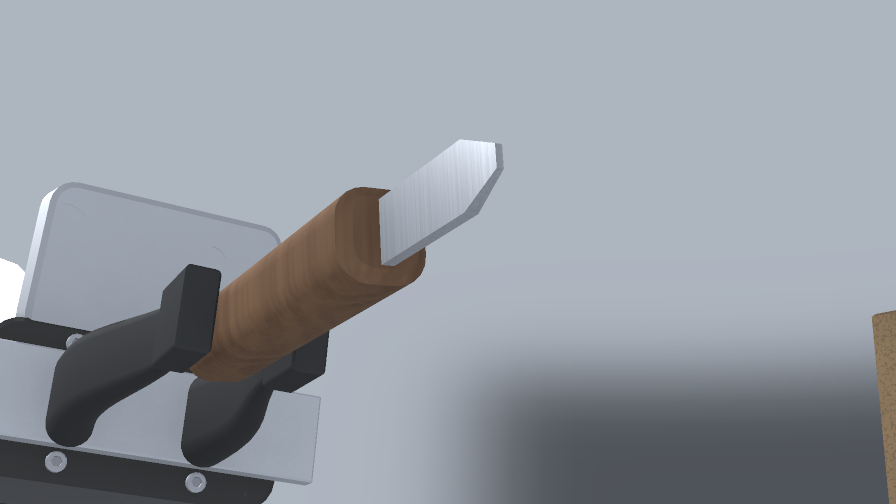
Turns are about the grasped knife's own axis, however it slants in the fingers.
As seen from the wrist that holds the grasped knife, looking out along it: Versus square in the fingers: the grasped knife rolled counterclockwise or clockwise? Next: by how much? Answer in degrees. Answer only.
8° clockwise
